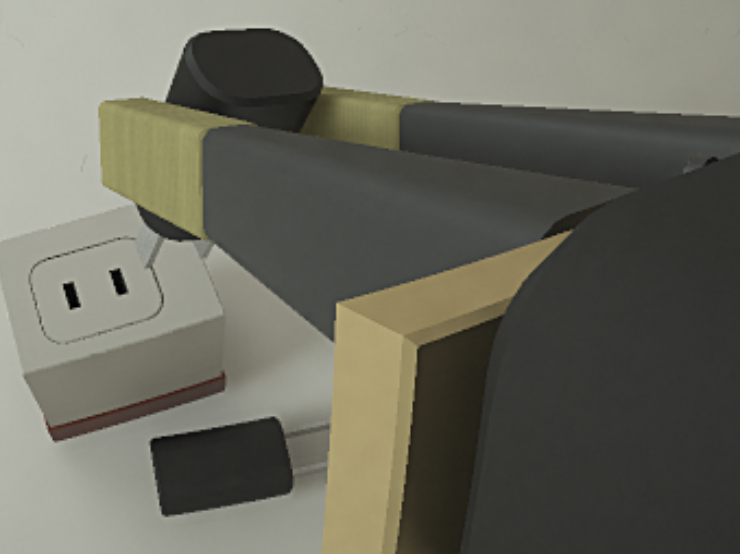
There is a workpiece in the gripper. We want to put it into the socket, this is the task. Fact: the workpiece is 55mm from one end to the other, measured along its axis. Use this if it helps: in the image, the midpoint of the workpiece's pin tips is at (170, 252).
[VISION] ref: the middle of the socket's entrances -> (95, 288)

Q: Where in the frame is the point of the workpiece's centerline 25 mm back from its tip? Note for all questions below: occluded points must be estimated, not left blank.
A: (205, 177)
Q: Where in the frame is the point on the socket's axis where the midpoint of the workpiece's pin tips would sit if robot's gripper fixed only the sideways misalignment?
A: (75, 205)
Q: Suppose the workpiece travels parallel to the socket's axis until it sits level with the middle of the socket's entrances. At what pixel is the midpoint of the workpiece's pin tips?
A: (175, 330)
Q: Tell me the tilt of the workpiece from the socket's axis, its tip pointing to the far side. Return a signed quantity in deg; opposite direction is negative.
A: -2
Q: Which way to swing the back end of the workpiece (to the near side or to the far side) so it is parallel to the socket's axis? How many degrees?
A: 2° to the near side
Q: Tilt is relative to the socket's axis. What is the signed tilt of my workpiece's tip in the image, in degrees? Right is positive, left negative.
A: -17°
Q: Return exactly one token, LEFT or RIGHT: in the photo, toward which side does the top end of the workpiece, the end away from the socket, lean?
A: RIGHT
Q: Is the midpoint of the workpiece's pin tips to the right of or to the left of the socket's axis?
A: right
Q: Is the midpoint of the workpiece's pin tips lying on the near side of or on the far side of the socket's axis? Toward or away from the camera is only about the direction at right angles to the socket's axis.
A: near side
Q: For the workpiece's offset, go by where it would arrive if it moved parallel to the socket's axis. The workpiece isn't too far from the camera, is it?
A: No, it isn't.
